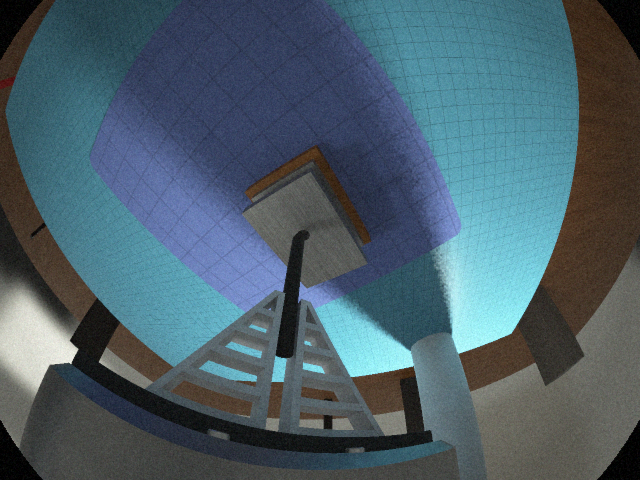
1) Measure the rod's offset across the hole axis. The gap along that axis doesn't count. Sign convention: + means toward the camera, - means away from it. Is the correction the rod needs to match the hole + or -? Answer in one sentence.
The correction is -.
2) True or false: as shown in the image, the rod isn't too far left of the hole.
False
